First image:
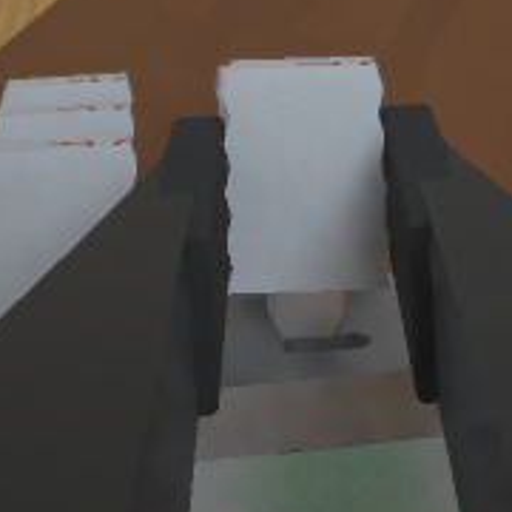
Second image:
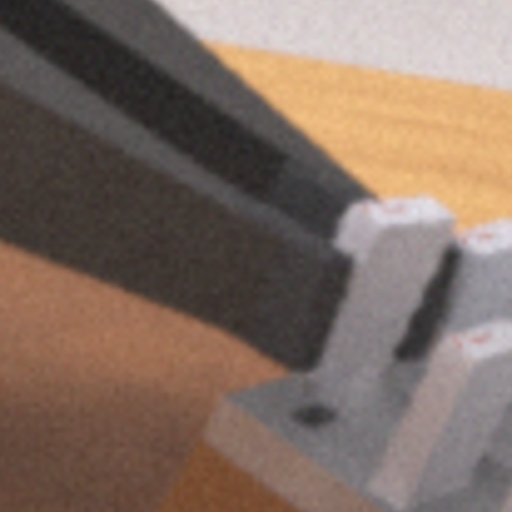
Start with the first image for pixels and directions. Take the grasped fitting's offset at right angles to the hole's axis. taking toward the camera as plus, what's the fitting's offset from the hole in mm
+2 mm

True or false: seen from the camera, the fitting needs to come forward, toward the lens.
False

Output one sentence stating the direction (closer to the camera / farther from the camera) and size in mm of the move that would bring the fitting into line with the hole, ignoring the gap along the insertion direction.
Move it 2 mm farther from the camera.

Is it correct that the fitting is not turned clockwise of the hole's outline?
No

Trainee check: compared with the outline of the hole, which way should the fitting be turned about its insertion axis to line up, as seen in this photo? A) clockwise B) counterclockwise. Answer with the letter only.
B

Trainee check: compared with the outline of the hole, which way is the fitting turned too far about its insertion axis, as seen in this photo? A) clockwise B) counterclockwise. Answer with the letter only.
A

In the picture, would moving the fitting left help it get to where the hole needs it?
No
